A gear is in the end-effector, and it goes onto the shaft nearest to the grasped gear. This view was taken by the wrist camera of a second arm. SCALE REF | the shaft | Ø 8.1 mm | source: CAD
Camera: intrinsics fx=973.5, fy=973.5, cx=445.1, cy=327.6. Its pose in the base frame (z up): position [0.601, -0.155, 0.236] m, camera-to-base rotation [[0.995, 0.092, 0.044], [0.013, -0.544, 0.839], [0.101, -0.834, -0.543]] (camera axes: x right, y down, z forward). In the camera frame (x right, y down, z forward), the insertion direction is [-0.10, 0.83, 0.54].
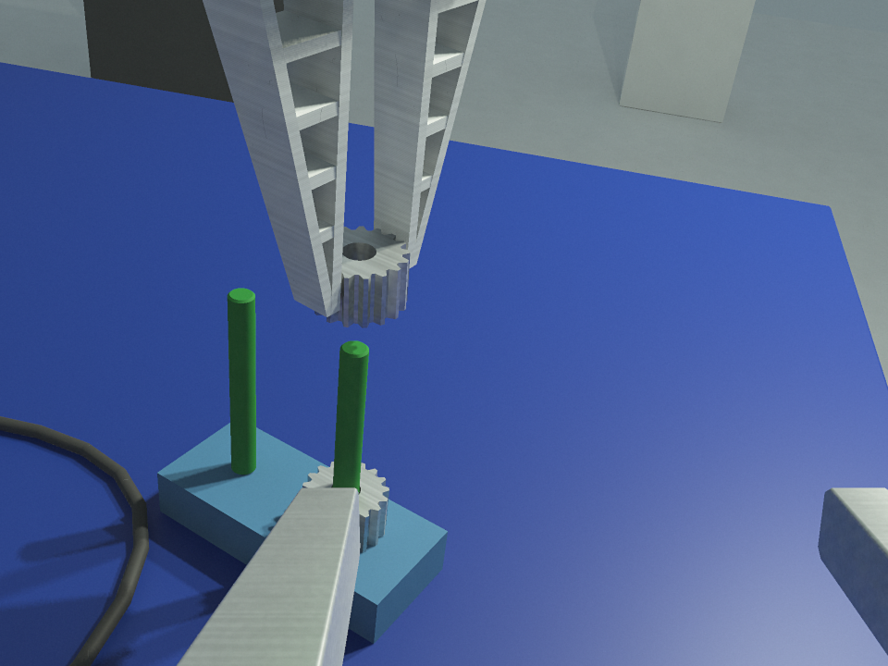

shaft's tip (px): [354, 347]
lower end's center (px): [357, 299]
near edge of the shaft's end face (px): [354, 354]
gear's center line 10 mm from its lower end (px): [358, 267]
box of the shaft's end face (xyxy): [342, 340, 366, 354]
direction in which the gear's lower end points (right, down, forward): [-0.07, 0.81, 0.58]
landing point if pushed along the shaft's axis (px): [354, 347]
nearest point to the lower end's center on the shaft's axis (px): [357, 299]
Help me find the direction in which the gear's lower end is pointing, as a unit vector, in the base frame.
[0.03, 0.04, -1.00]
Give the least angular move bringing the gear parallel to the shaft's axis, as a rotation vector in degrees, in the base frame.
[-2, 2, 0]
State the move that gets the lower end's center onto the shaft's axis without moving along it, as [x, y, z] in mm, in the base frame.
[-0.1, 0.1, 0.0]
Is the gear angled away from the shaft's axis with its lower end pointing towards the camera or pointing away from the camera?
away
